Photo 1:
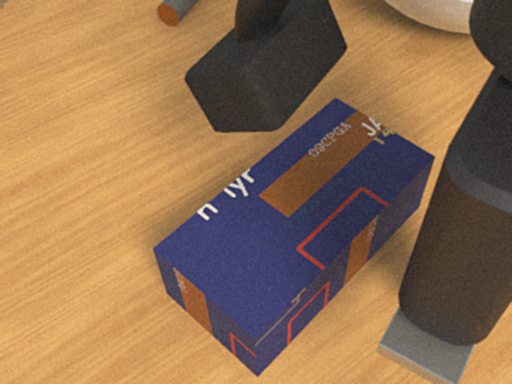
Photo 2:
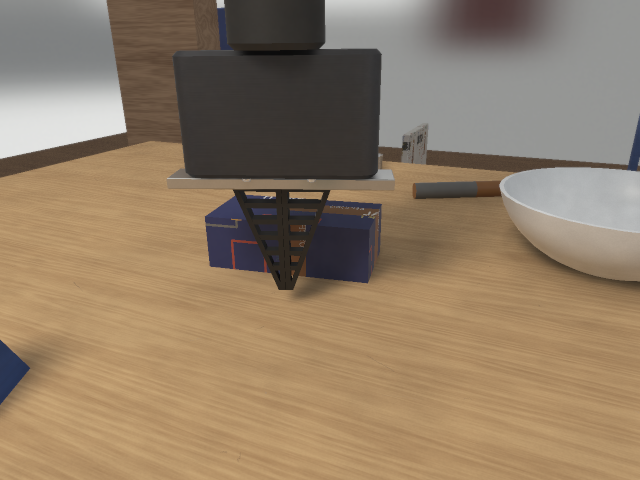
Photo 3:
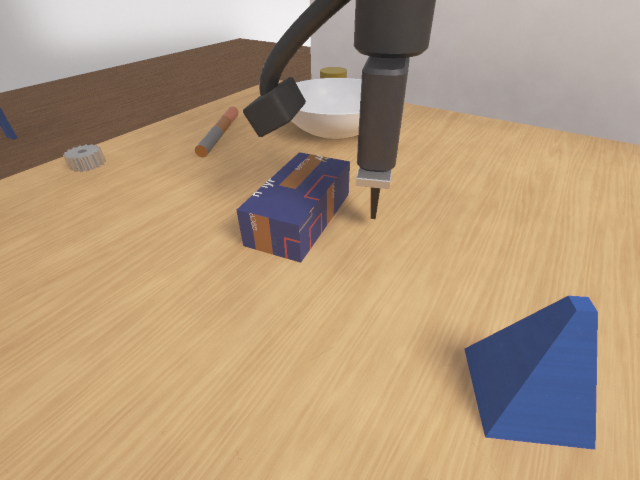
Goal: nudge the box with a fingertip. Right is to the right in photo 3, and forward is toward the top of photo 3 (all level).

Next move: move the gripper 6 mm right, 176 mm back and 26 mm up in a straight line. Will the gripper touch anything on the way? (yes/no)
no
